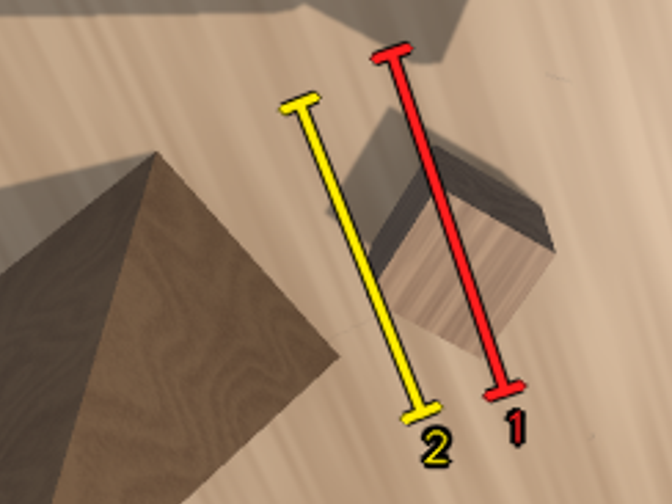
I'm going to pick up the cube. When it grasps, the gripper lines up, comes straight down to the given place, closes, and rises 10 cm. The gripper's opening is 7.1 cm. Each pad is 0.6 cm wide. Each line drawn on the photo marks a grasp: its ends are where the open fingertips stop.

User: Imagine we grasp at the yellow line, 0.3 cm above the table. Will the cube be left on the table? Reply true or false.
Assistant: true
